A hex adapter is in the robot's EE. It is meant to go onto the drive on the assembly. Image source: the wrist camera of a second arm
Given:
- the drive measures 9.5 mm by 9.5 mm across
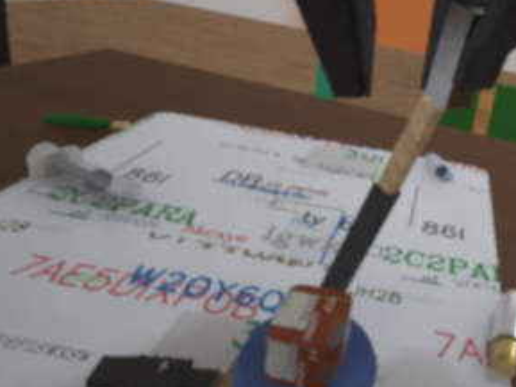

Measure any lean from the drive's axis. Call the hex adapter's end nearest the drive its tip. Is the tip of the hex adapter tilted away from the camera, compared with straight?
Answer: Yes
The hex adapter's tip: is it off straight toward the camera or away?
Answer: Away, by 10°.
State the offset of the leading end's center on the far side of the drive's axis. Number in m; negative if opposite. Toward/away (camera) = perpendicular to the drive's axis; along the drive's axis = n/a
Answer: -0.012
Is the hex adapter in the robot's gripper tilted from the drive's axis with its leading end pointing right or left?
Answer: right
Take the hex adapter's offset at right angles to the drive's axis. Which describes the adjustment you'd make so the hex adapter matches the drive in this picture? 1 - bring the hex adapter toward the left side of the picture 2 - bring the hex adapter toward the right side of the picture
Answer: 1
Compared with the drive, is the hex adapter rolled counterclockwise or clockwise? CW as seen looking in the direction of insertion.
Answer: clockwise
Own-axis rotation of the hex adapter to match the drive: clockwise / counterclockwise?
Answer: counterclockwise
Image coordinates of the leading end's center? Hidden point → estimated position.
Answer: [448, 94]
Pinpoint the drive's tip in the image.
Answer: [435, 99]
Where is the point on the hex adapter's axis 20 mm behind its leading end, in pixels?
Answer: [461, 54]
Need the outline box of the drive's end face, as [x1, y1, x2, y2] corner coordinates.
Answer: [424, 92, 446, 105]
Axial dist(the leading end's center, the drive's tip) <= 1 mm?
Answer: no
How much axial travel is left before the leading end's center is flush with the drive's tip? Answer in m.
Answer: 0.011 m
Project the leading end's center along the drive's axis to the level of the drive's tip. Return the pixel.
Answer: [437, 114]
